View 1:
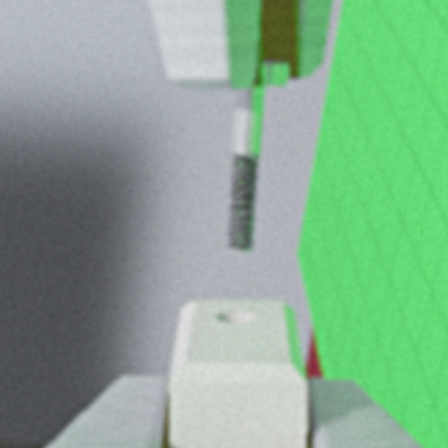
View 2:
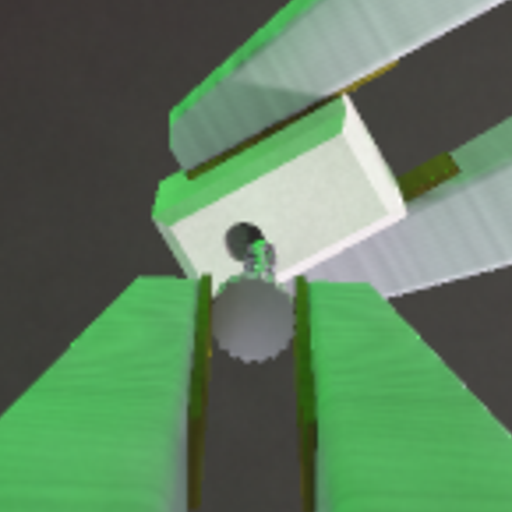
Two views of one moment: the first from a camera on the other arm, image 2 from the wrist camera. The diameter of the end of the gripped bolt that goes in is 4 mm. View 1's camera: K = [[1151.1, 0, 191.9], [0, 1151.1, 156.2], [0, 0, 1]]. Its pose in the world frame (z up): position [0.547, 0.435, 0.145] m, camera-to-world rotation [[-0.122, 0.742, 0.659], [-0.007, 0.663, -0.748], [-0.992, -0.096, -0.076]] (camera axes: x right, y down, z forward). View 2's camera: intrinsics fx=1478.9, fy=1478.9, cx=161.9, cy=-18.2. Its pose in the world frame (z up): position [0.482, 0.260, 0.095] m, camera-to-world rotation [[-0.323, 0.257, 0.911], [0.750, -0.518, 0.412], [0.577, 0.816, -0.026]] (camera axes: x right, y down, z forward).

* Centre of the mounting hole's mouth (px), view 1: (235, 317)
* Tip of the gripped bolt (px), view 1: (239, 248)
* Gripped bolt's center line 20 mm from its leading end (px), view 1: (249, 99)
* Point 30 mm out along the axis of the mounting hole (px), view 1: (236, 99)
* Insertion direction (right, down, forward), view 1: [0.00, 0.99, 0.16]
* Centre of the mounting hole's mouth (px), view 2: (244, 242)
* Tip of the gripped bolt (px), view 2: (262, 255)
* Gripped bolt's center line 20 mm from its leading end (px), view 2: (254, 305)
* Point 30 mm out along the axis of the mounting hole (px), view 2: (241, 328)
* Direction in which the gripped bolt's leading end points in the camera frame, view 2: [0.11, -0.10, 0.99]
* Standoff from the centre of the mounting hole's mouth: 10 mm
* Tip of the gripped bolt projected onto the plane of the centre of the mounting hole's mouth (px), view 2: (262, 229)
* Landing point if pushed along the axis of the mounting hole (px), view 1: (238, 323)
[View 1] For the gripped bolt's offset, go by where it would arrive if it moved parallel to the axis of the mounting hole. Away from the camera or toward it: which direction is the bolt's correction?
Away from the camera.
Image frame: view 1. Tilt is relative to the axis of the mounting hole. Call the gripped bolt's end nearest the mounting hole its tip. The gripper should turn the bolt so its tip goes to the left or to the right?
So the tip goes to the right.
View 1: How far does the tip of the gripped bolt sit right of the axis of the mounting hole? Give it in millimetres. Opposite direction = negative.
0
